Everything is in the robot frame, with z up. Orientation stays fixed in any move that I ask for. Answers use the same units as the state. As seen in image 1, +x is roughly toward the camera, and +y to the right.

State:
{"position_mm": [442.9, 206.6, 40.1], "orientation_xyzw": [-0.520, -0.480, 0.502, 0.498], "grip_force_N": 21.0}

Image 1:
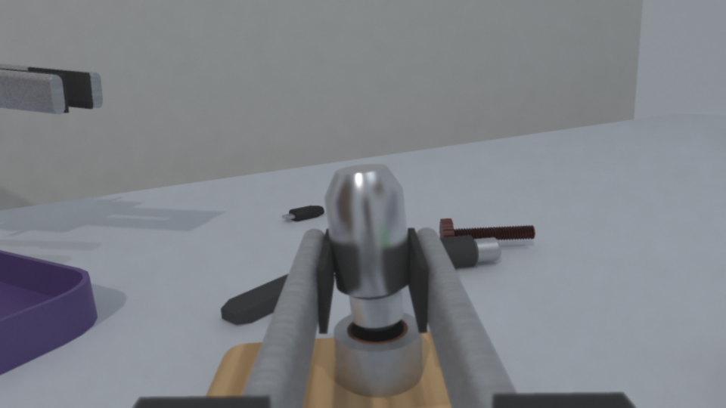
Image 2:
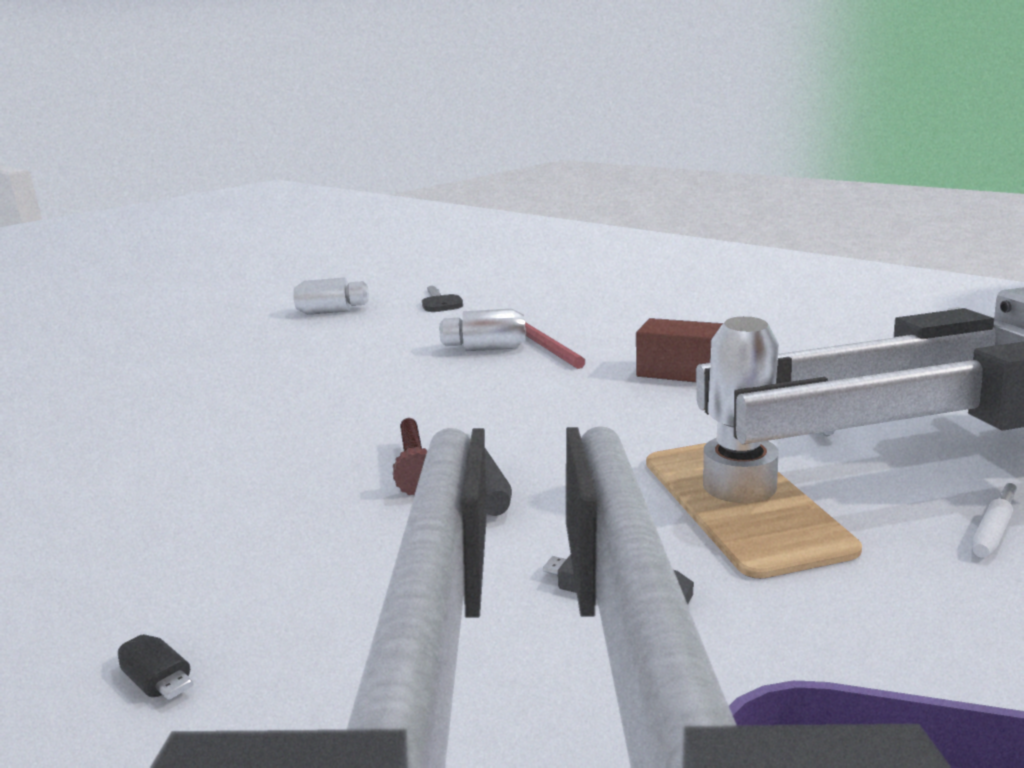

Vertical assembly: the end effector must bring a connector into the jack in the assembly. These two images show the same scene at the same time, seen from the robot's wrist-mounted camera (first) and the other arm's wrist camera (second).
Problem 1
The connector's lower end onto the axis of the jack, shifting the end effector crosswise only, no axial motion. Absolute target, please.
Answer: [443.6, 206.1, 40.1]
